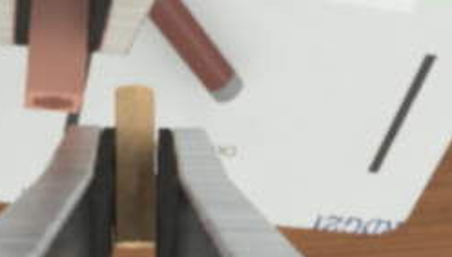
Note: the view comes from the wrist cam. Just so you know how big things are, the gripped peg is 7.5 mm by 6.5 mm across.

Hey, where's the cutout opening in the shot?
(53, 102)
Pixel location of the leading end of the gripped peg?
(134, 91)
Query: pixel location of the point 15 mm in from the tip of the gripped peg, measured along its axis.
(135, 177)
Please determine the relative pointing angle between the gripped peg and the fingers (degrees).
55°
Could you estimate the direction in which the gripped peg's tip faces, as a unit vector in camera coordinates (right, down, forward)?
[-0.01, -0.96, 0.27]
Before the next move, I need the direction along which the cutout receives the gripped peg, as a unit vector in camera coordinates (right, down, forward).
[0.03, -0.97, 0.25]
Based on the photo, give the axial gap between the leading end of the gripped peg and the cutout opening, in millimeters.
0.3 mm
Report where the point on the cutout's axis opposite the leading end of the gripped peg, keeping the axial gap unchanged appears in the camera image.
(53, 104)
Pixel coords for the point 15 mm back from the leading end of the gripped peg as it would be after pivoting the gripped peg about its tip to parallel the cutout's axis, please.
(131, 177)
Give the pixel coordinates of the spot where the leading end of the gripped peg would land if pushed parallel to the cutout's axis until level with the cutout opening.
(134, 89)
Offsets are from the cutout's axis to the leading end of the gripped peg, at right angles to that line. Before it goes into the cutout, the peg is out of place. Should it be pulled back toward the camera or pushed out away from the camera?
Pushed out
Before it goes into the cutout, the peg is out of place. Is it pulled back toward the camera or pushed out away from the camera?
Pulled back
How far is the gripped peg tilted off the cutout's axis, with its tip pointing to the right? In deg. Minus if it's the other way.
-2
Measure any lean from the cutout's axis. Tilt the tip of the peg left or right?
Right
